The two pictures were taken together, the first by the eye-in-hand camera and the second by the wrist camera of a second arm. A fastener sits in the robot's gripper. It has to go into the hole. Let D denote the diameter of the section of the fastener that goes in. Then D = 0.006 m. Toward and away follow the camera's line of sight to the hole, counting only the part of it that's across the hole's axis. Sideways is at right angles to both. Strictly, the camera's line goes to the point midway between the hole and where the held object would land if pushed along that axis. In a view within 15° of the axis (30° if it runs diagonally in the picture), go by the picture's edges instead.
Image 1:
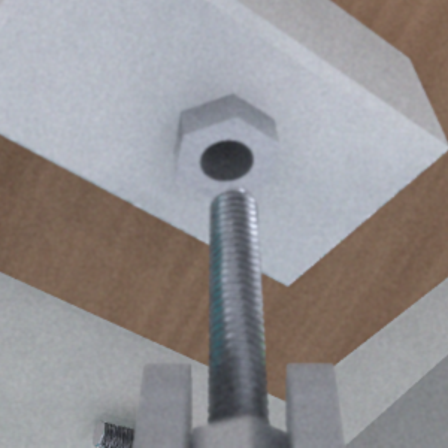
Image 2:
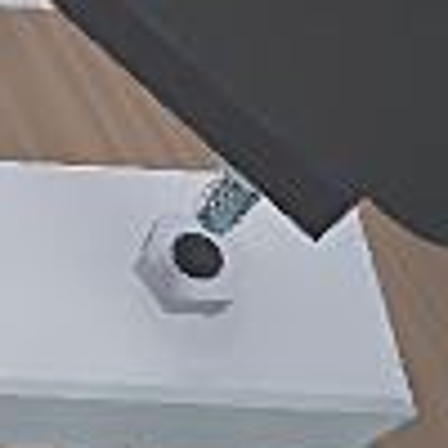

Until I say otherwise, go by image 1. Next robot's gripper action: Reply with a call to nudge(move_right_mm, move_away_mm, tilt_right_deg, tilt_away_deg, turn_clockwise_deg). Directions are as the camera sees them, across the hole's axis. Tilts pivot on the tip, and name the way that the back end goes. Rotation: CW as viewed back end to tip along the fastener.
nudge(-0.2, 1.8, 4, -1, 0)
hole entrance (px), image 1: (226,161)
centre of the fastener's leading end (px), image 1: (233,203)
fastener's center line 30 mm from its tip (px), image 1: (238,429)
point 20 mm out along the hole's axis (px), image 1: (241,275)
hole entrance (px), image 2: (197,256)
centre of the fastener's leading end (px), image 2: (213,214)
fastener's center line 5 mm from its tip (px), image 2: (226,200)
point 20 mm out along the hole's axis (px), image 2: (254,191)
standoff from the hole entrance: 10 mm
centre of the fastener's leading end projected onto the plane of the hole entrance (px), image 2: (187,246)
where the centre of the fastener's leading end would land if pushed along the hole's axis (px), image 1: (226,150)
